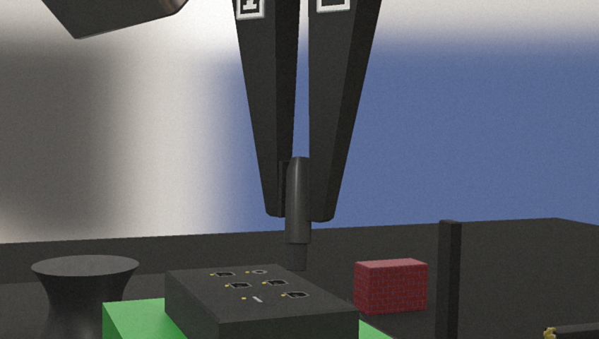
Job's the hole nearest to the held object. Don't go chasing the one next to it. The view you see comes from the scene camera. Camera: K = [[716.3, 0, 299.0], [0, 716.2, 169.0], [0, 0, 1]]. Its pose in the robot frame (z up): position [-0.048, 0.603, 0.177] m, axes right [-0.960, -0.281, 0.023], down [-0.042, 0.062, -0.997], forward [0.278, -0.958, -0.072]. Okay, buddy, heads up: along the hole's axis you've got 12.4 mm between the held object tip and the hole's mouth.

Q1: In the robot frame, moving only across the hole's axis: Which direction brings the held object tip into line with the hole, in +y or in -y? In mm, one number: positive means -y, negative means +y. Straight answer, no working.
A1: 5.2

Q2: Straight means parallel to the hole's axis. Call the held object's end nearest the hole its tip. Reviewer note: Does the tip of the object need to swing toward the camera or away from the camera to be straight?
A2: The tip needs to swing 10.2° away from the camera.

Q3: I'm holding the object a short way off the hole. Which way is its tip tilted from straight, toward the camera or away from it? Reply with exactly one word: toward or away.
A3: toward

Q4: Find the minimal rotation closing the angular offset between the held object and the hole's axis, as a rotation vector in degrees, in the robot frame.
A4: [-10, -2, 0]

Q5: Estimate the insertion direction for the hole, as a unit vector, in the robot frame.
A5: [0.00, 0.00, -1.00]

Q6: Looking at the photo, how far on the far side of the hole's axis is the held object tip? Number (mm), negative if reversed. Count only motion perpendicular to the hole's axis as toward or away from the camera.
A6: -5.3

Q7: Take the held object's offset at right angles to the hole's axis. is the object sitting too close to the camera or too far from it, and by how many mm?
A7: too close to the camera, 5.3 mm

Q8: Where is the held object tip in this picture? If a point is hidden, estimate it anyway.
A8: (296, 270)

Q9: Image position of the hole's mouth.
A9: (297, 294)

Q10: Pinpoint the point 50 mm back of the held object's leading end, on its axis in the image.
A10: (299, 161)

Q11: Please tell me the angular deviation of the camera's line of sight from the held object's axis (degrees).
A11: 88.1 degrees

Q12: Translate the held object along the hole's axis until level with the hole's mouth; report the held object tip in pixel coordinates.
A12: (296, 297)
